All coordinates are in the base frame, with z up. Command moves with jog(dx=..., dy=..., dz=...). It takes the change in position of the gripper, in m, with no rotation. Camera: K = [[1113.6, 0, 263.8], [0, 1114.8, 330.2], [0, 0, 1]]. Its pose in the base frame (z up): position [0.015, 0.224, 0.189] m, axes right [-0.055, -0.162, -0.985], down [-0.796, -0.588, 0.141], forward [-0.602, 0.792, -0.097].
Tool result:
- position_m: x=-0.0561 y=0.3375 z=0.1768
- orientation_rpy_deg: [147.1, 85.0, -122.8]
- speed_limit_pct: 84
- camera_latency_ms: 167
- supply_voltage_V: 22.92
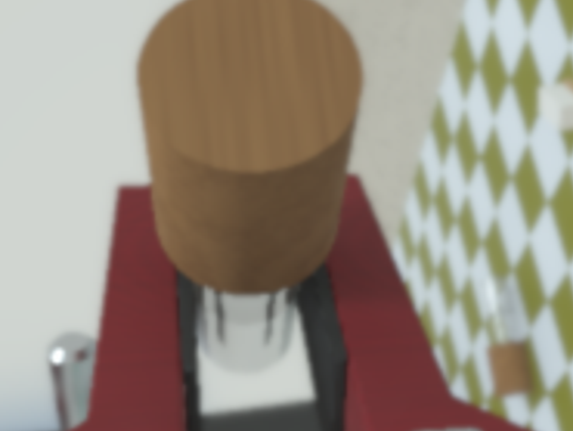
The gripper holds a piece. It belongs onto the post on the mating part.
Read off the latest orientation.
[147.1, 85.0, -122.8]
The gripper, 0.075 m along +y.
jog(dx=0.0000, dy=0.0750, dz=0.0000)
